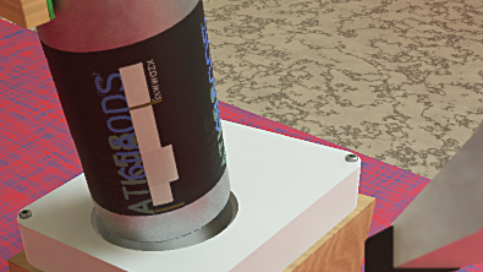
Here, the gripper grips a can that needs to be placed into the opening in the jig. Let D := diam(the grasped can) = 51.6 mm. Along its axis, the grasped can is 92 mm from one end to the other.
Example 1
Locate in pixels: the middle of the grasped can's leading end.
[163, 201]
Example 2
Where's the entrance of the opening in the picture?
[163, 209]
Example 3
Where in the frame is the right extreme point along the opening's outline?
[232, 202]
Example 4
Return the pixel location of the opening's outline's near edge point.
[167, 247]
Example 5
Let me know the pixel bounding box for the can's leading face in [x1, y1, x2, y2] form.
[103, 163, 225, 242]
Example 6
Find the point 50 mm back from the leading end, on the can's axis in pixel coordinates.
[134, 79]
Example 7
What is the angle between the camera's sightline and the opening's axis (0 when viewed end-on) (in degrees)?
60.1°
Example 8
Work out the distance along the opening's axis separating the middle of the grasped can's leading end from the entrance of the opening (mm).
4.0 mm
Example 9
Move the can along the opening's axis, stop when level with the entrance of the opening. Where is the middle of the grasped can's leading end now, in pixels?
[164, 210]
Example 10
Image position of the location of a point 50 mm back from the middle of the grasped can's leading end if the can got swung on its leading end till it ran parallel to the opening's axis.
[150, 69]
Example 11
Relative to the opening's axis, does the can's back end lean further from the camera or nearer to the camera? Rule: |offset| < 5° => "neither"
Nearer
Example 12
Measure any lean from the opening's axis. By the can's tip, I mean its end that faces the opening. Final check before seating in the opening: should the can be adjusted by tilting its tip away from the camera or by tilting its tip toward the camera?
It should be adjusted by tilting its tip 7.0° toward the camera.
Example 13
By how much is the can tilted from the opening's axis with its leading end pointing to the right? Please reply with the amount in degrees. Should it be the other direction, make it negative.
6.5
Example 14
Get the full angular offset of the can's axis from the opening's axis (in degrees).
9.5°
